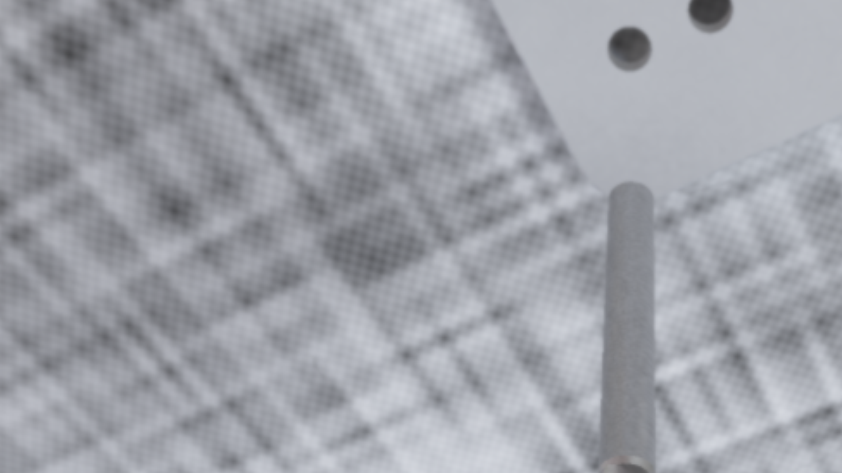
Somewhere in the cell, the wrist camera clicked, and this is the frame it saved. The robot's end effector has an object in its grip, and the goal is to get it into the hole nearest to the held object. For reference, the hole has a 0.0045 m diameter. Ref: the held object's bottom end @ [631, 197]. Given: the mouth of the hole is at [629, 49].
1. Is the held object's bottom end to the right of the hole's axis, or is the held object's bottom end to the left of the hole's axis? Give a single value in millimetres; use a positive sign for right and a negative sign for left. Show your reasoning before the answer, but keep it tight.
Leading end at [631, 197], hole at [629, 49]
Gap along the axis ≈ 36.5 mm
Pushed straight in, it lands at [630, 50]
Its miss has a component of 0.4 px right
Scale that way ≈ 9.85 px/mm
Offset = 0.4 / 9.85 = 0.0 mm
Final answer: 0.0

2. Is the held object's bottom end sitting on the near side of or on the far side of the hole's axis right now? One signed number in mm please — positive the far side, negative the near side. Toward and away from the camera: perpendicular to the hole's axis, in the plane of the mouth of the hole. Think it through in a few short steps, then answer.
Leading end at [631, 197], hole at [629, 49]
Gap along the axis ≈ 36.5 mm
Pushed straight in, it lands at [630, 50]
Its miss has a component of 1.0 px to the far side
Scale that way ≈ 10.09 px/mm
Offset = 1.0 / 10.09 = 0.1 mm
Final answer: 0.1

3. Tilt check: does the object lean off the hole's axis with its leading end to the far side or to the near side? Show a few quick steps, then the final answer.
Leading end at [631, 197]
20 mm back along its center line: [628, 393]
If it were straight, that would be at [632, 332]
The difference has a component of 65.4 px to the far side
At about 13.7 px/mm, that's 65.4 / 13.7 = 4.8 mm
Its back end leans asin(4.8 / 20) = 14° that way, so its leading end points to the near side
Final answer: Near side
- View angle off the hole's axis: 17 degrees
